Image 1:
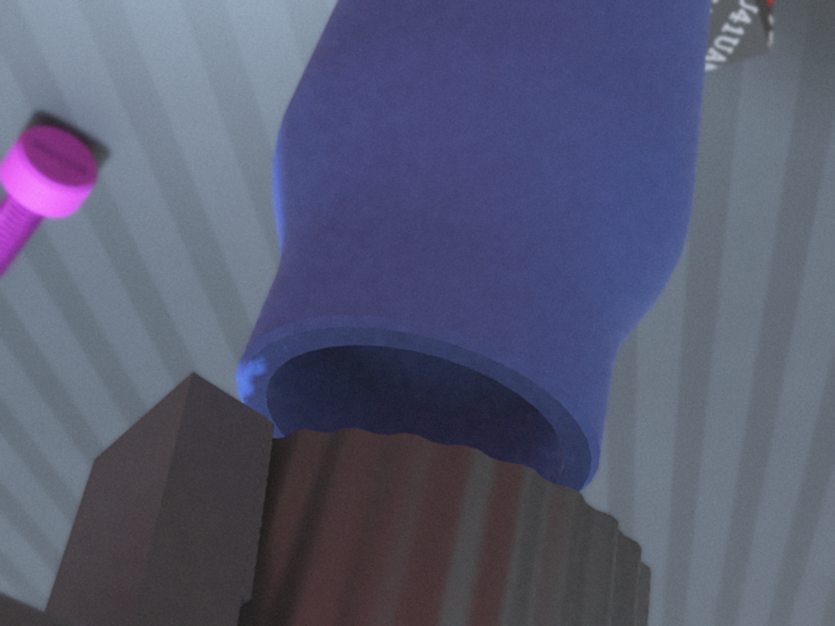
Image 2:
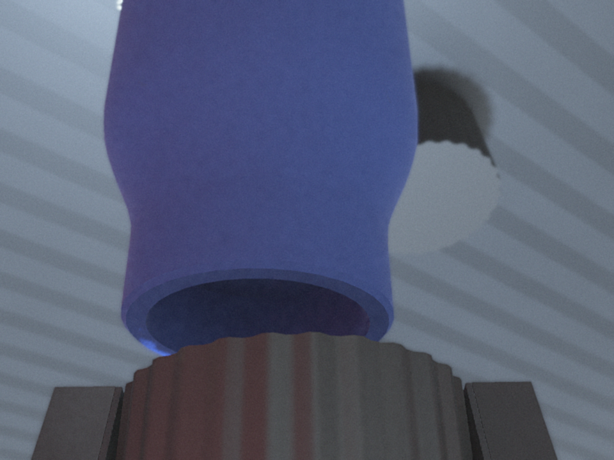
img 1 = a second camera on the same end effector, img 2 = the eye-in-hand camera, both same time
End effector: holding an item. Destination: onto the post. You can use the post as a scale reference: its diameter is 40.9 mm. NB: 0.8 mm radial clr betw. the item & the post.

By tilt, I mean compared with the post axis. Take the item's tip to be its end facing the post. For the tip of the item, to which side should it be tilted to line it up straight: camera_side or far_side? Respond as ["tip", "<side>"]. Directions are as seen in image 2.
["tip", "camera_side"]

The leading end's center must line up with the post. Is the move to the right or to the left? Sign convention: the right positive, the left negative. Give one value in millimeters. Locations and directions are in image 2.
-5.3

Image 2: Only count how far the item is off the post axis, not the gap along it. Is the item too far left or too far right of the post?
right

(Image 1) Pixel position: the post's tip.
x=411, y=436

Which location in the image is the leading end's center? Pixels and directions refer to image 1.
x=420, y=551

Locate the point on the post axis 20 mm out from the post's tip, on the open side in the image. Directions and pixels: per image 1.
x=363, y=610

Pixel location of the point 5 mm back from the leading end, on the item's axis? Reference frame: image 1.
x=410, y=596

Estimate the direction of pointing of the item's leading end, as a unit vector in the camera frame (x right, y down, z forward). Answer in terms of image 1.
[0.21, -0.77, 0.60]

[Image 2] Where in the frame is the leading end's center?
x=294, y=401

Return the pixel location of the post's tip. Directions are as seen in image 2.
x=258, y=328

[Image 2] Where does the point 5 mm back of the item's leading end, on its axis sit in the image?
x=294, y=436

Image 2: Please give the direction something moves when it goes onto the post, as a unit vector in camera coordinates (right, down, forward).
[-0.02, -0.86, 0.51]

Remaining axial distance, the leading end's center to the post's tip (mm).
11.2 mm

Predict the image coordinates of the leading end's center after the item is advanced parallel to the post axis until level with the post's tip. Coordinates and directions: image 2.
x=294, y=328

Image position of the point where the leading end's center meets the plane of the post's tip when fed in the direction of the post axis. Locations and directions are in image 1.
x=443, y=459
